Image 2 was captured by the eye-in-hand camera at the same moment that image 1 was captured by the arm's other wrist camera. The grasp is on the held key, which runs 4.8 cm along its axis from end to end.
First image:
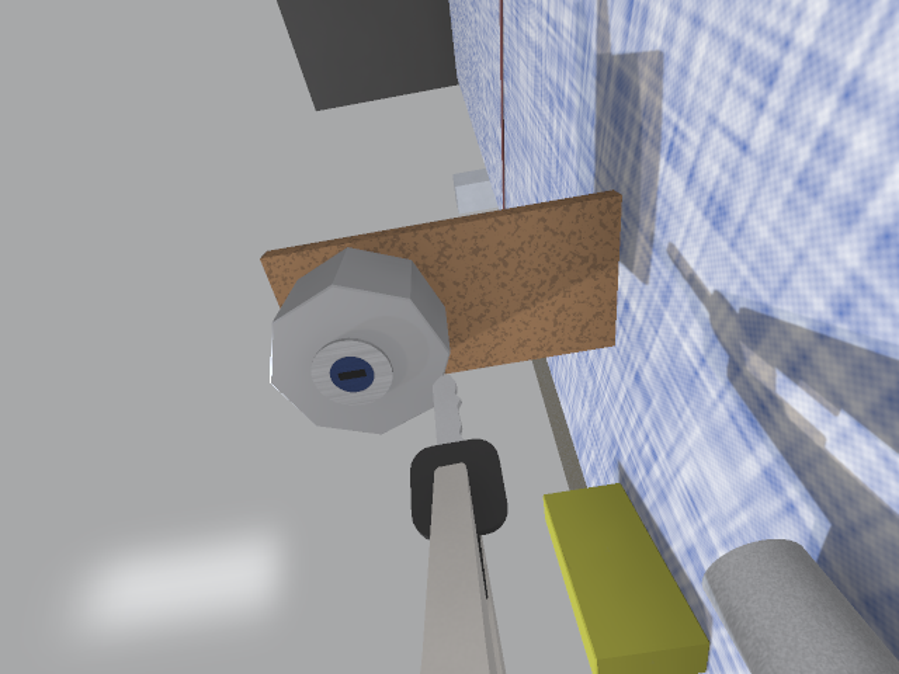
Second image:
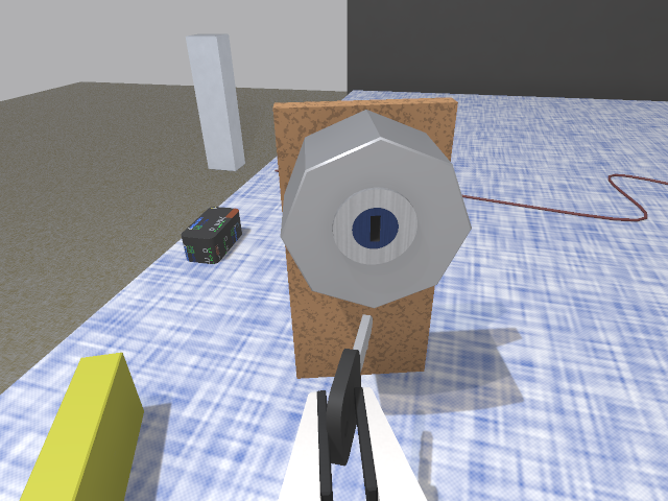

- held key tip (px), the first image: (445, 377)
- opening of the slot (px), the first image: (352, 374)
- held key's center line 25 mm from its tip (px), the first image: (453, 449)
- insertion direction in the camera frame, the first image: [-0.06, -0.51, 0.86]
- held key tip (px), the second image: (368, 319)
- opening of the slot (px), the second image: (375, 228)
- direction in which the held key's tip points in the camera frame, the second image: [0.24, -0.49, 0.84]
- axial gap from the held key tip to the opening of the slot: 6.8 mm
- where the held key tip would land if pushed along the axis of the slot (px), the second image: (366, 306)
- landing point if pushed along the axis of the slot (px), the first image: (444, 365)
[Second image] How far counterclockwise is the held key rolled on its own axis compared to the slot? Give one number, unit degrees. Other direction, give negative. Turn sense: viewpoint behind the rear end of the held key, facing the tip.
2.7
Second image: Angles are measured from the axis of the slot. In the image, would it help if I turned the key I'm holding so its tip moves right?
No
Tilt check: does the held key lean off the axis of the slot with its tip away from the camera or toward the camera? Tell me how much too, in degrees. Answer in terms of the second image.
away, 4.6 degrees
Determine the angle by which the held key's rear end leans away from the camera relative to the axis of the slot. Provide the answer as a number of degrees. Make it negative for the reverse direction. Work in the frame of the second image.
-4.6
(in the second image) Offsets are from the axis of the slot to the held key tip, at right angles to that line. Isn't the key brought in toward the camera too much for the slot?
No
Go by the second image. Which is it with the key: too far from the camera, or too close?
Too far from the camera, 29.4 mm.
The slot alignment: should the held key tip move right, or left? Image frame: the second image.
right
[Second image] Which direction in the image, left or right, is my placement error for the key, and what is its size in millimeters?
Left, 8.8 mm
